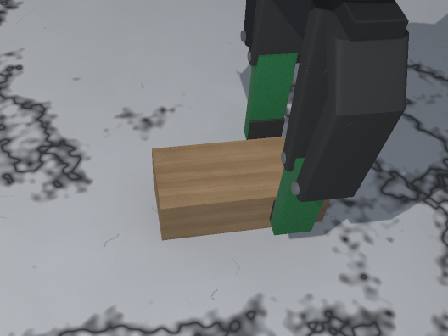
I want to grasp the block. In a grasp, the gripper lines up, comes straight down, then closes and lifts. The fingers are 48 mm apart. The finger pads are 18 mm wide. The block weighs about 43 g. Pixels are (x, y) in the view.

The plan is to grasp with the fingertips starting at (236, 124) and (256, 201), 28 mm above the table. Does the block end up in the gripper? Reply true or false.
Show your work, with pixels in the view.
Way in: clear.
Between the pads: nothing. They close 4 mm short of it.
Answer: false
